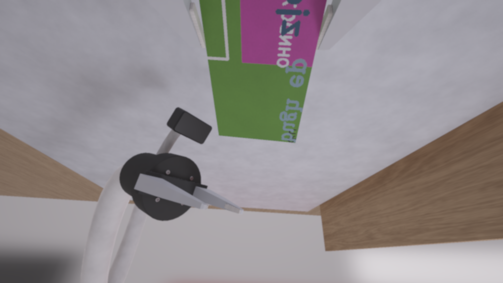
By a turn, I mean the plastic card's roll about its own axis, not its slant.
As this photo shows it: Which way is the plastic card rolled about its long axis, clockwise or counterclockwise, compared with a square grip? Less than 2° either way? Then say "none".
clockwise
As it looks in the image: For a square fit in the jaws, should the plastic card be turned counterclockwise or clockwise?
counterclockwise
